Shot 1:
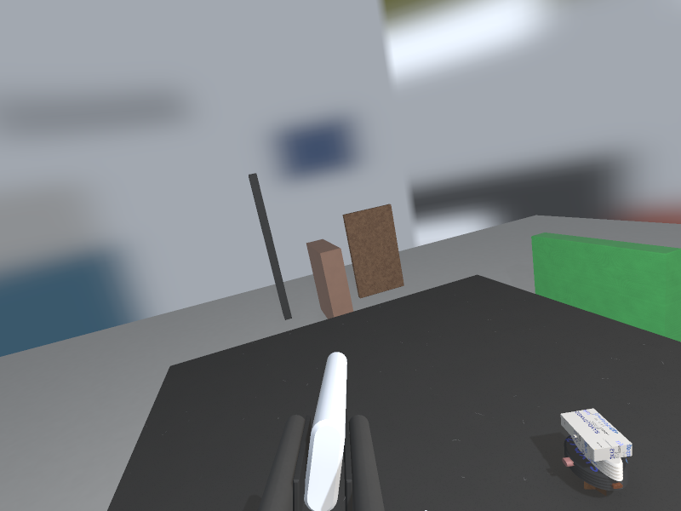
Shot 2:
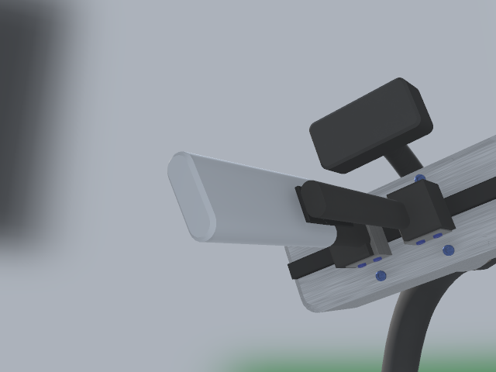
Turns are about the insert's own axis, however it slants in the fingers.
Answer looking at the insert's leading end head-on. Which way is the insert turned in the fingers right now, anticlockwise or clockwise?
Anticlockwise
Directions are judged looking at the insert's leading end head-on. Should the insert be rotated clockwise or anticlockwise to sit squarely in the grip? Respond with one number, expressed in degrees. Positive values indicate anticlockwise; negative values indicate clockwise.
-7
